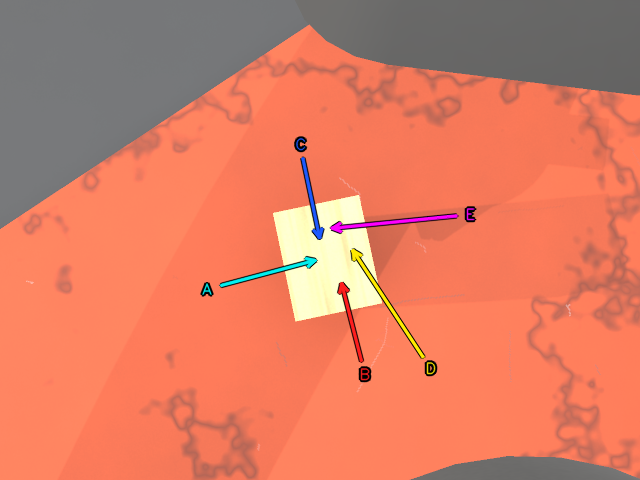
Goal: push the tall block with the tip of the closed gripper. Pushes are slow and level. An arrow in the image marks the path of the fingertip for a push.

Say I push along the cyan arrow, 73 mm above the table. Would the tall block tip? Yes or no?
Yes
